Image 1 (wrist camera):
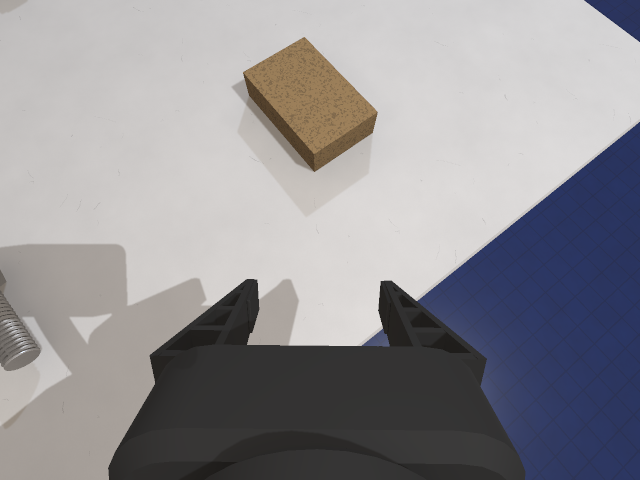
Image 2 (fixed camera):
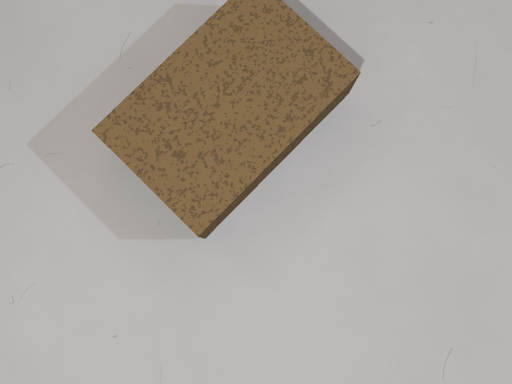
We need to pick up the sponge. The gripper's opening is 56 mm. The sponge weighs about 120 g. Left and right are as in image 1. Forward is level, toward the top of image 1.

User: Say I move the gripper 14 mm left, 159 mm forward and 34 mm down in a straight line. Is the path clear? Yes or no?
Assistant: Yes
